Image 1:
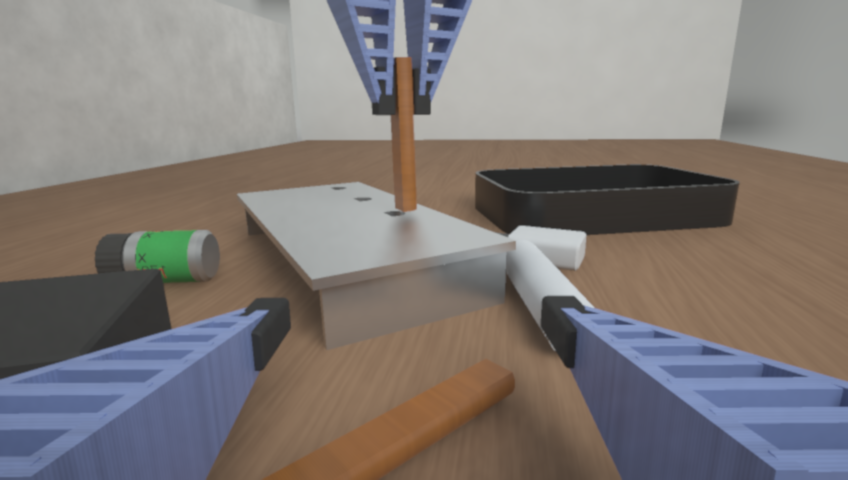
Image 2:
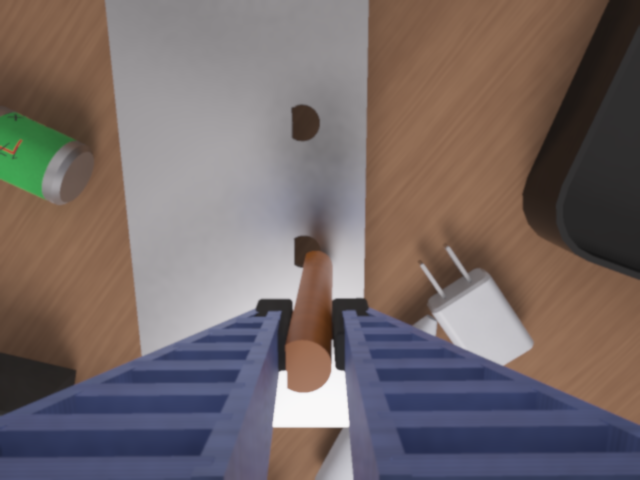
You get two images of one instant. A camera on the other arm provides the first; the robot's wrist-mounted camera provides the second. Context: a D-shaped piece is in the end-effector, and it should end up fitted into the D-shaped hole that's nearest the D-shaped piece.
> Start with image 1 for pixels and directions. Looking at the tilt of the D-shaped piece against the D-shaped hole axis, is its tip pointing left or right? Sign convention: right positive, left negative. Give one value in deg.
1
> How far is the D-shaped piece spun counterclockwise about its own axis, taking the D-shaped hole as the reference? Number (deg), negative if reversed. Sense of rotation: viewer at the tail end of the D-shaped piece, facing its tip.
0
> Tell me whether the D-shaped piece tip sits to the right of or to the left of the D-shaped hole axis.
Right
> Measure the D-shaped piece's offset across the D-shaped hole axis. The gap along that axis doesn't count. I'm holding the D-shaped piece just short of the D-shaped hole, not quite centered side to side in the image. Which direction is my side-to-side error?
Rightward.
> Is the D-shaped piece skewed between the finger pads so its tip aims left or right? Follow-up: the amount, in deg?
Right, 2°
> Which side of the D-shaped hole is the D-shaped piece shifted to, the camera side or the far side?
The camera side, 2.7 mm.
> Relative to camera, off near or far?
Near
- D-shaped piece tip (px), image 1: (405, 209)
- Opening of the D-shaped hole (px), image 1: (393, 213)
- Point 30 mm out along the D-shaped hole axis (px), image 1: (391, 157)
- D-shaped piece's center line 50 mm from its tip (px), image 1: (401, 112)
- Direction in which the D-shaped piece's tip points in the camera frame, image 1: [0.03, 0.96, 0.29]
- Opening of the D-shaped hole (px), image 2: (303, 251)
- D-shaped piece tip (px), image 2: (315, 267)
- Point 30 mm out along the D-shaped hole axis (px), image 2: (299, 276)
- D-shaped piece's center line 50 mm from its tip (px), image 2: (309, 320)
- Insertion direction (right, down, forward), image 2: [0.01, -0.23, 0.97]
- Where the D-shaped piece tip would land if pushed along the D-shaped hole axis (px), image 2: (316, 264)
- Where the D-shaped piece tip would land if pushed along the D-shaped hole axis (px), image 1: (405, 214)
